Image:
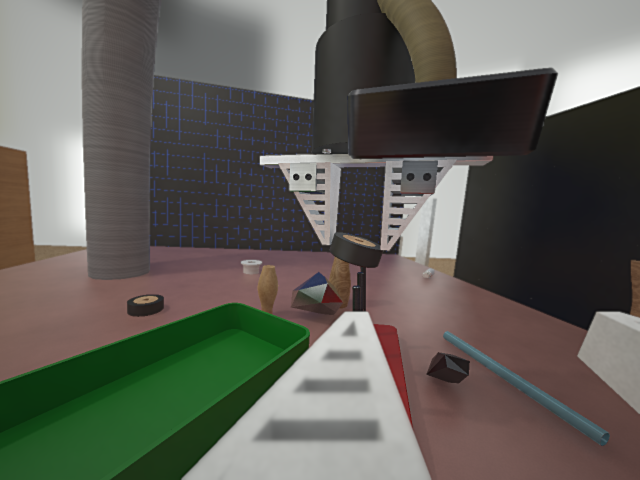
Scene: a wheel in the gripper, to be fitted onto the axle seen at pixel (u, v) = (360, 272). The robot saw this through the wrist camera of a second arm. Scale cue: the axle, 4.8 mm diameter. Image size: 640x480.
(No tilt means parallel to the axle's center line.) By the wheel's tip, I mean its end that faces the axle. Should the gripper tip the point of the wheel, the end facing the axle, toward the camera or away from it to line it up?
Toward the camera
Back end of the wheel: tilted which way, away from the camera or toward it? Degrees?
Toward the camera, 3°
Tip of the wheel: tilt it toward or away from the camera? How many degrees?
Toward, 3°
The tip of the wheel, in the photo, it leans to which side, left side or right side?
left
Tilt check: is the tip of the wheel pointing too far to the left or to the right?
left
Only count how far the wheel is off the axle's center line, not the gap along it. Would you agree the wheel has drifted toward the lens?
Yes
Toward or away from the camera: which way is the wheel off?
Toward the camera
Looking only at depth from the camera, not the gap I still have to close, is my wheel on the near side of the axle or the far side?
It's on the near side.
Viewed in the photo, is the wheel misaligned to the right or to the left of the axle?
Left
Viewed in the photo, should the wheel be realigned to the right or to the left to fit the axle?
Right
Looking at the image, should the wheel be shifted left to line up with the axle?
No
